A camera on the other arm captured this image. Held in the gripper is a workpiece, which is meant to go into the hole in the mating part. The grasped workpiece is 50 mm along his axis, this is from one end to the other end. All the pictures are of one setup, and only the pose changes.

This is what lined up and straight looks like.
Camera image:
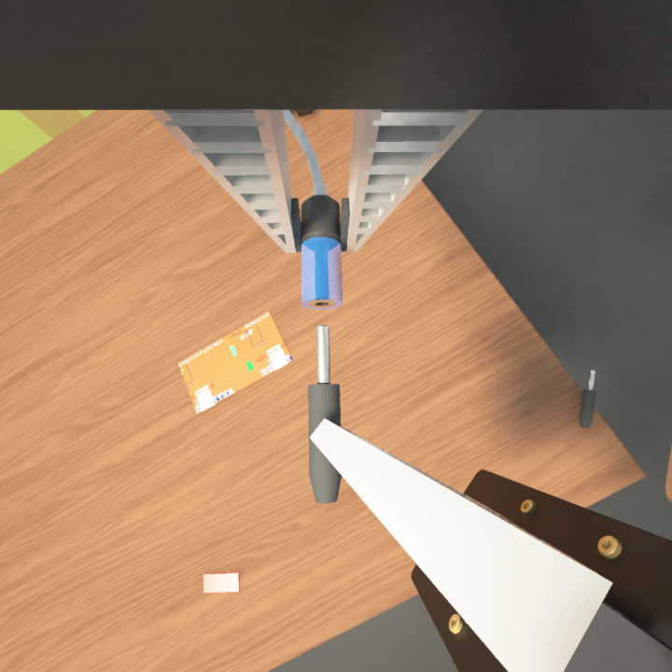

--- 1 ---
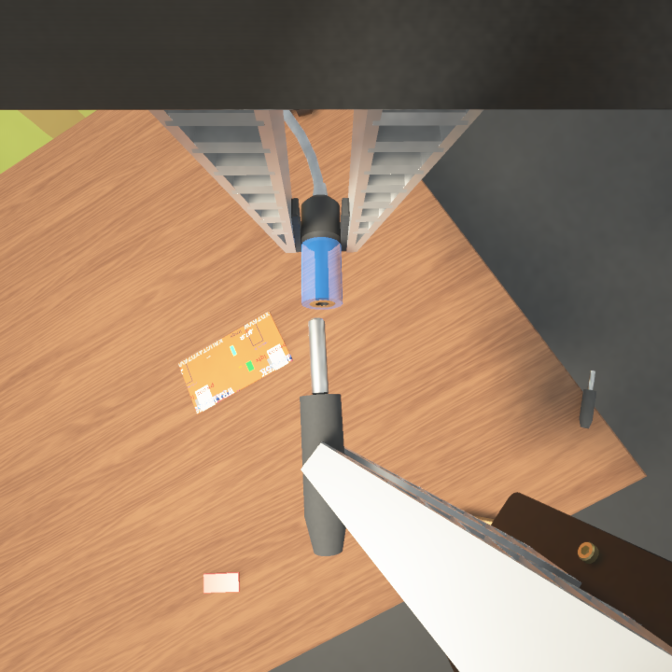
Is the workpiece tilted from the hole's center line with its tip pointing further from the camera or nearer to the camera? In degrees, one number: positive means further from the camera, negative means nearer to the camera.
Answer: 1.4
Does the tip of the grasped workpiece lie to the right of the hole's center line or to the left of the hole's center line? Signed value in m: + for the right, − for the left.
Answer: -0.0017
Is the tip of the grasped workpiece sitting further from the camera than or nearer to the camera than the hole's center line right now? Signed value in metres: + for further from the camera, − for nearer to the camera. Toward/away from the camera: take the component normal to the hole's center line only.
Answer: -0.0237

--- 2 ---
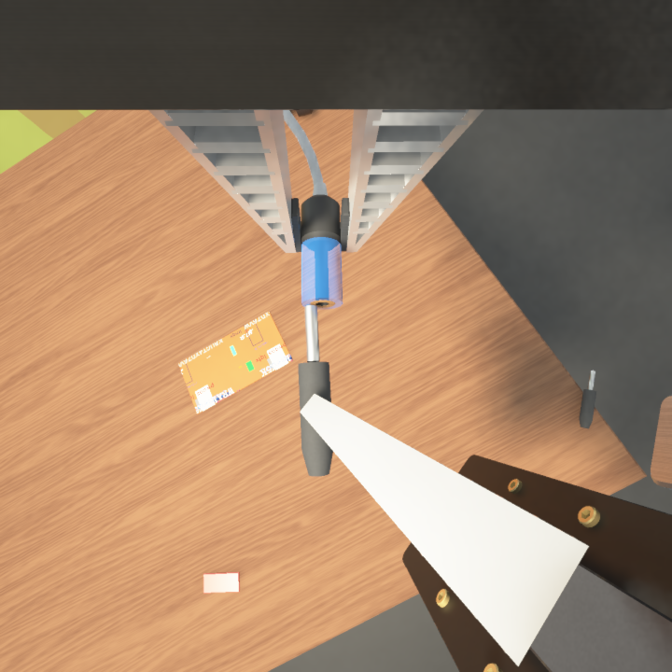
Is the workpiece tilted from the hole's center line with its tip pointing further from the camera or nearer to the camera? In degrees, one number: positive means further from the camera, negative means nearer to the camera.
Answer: -2.8
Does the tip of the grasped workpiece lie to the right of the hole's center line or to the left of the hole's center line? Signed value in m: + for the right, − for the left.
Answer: -0.0036

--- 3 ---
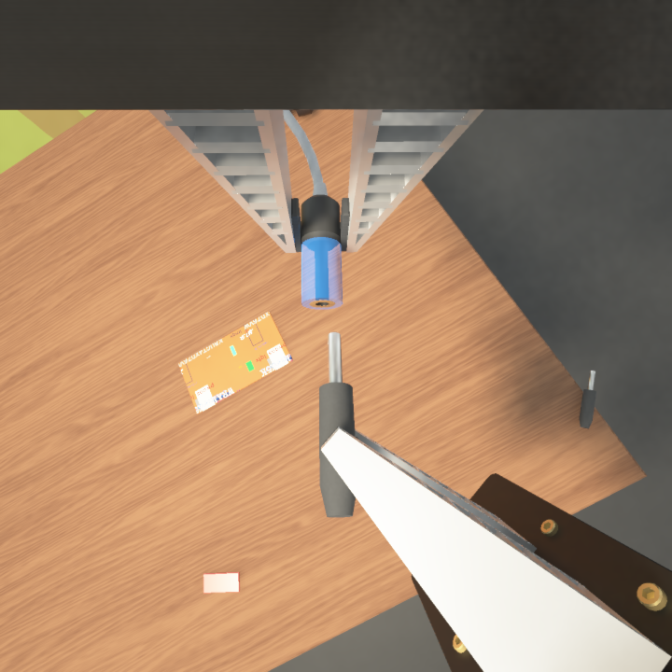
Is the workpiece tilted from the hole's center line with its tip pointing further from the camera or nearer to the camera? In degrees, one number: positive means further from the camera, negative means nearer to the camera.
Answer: 20.0
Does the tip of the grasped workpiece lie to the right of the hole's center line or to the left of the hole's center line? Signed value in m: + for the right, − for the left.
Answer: 0.0034
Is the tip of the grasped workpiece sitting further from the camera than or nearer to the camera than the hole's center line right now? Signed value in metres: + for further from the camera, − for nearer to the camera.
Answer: 0.0005

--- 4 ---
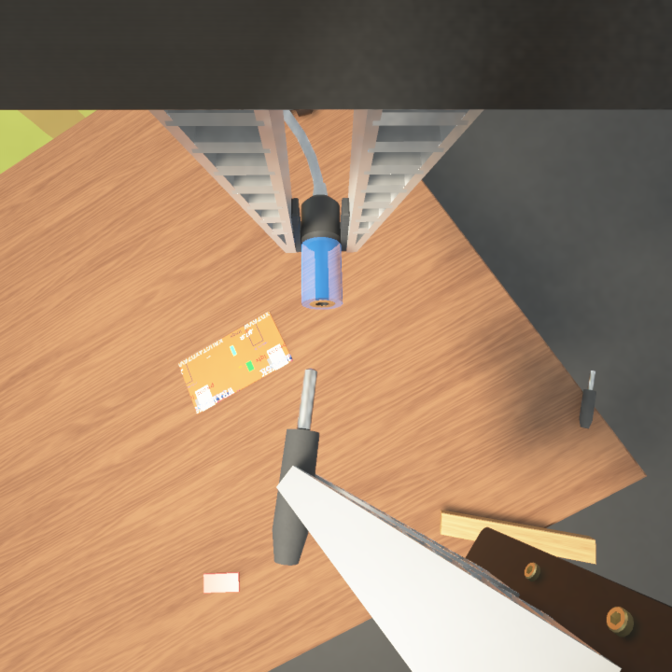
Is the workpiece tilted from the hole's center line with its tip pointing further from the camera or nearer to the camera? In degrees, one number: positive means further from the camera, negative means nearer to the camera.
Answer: 9.1
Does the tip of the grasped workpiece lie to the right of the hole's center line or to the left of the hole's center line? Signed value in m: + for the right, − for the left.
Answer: -0.0037

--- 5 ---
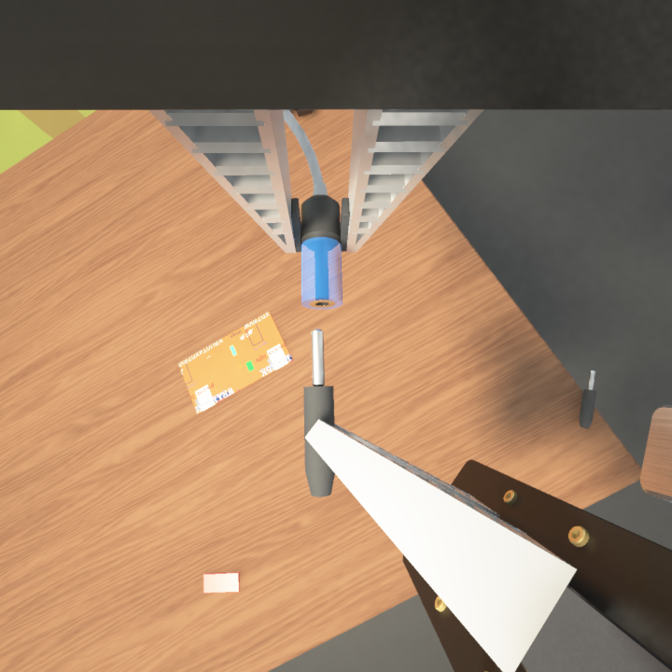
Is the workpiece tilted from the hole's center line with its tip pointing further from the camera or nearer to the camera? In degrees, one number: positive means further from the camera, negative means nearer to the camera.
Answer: -2.6
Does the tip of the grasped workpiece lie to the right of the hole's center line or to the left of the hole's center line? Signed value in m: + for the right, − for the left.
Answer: -0.0018
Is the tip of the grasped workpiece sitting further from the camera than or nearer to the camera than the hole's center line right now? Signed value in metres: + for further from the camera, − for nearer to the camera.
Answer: 0.0057

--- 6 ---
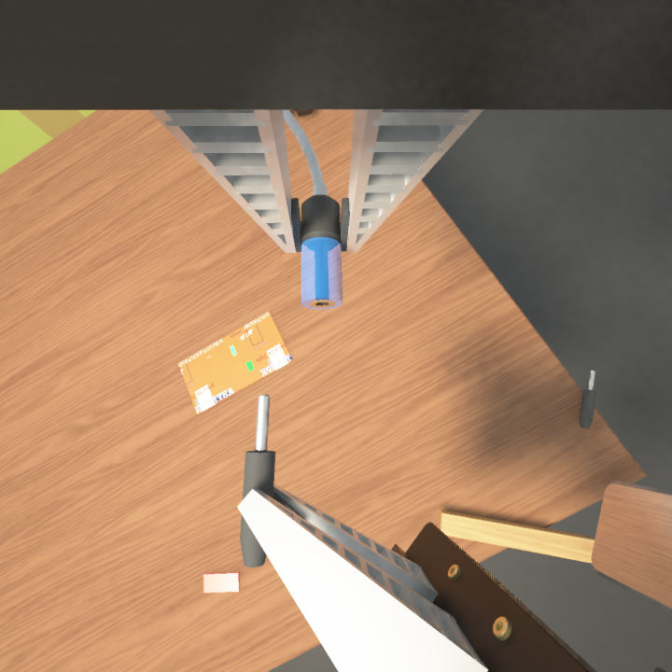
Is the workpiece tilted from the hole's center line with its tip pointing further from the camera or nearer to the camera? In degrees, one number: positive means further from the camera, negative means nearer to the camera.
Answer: 1.6
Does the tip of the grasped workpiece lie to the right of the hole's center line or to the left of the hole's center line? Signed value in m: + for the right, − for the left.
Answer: -0.0185
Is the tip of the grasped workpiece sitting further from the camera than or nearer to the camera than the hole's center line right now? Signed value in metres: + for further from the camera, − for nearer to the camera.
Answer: 0.0149

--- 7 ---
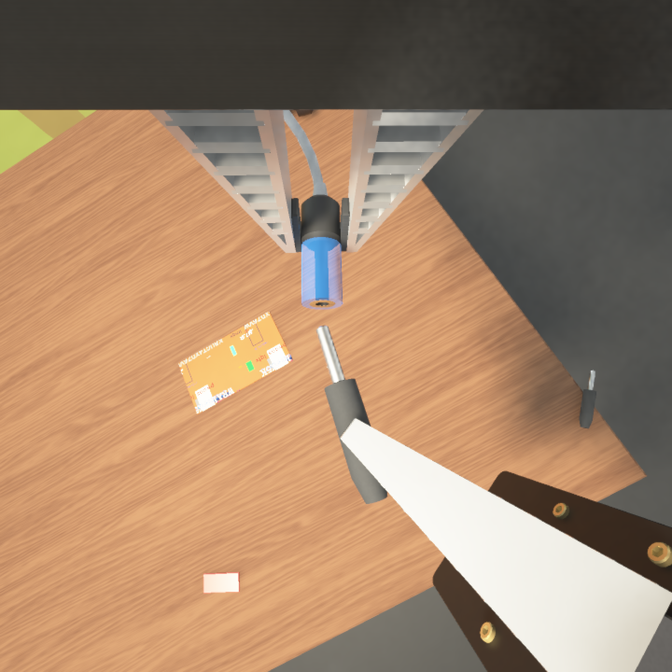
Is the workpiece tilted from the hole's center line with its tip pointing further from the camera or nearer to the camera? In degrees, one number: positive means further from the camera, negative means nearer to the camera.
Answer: 5.8
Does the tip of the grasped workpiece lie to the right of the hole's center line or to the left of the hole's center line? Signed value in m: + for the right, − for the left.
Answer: -0.0003
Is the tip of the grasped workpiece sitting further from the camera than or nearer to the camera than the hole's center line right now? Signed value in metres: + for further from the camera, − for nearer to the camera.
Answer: -0.0015
